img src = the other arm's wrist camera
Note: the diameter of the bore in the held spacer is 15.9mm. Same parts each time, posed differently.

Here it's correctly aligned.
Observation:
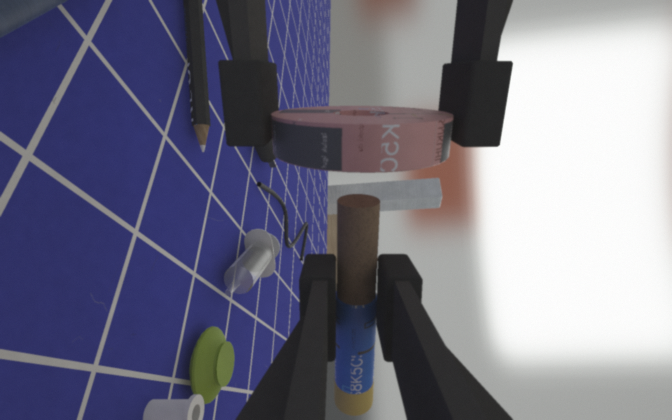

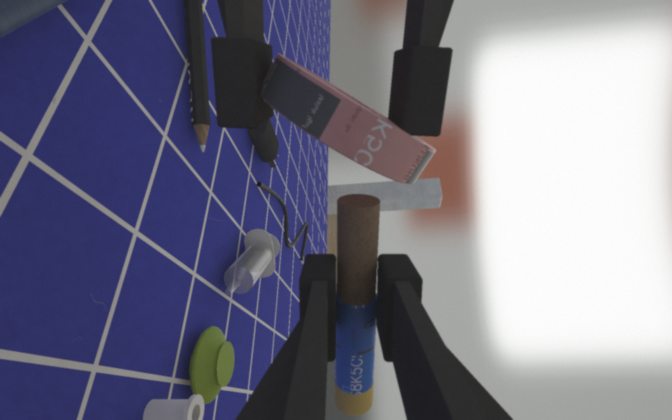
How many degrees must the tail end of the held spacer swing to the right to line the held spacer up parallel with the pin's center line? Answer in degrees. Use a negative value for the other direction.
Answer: -30
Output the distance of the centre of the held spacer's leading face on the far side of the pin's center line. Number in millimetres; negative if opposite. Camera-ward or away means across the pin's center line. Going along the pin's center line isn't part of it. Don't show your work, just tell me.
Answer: -0.8
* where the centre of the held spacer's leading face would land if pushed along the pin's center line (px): (339, 201)
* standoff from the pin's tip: 19.5 mm

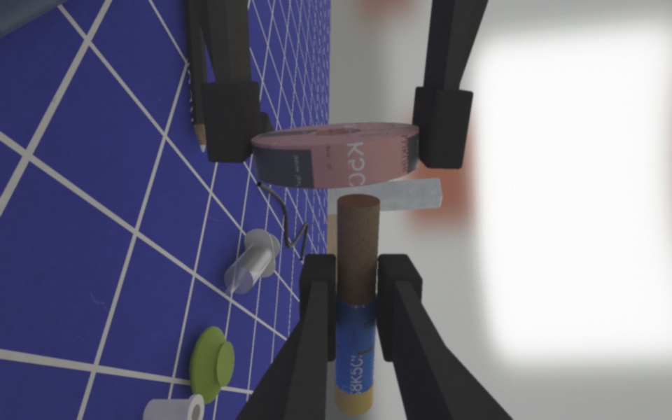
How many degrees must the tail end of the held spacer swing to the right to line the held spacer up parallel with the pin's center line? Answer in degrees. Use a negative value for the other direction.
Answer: 4
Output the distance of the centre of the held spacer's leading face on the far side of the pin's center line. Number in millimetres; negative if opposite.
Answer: 5.4
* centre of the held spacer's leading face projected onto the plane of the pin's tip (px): (336, 194)
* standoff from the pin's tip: 9.1 mm

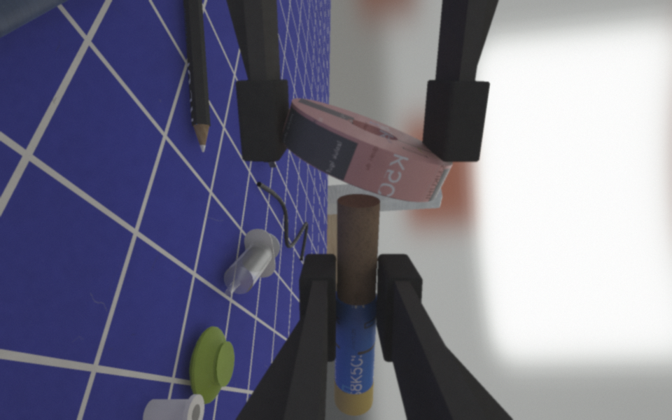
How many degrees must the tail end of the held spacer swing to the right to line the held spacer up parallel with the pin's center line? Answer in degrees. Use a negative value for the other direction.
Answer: -20
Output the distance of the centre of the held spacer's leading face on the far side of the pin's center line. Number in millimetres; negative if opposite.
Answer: 3.8
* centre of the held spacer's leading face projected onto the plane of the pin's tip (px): (358, 196)
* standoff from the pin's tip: 10.8 mm

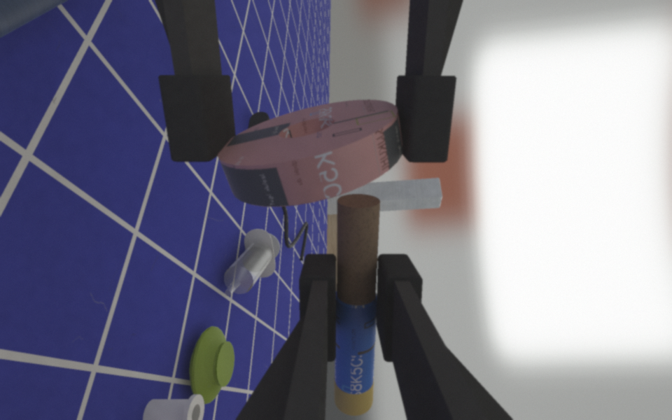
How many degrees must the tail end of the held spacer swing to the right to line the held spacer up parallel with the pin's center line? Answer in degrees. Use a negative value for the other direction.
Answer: 13
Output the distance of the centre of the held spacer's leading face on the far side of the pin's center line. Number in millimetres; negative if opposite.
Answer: -2.3
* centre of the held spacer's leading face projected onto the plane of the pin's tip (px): (317, 202)
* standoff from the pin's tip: 12.0 mm
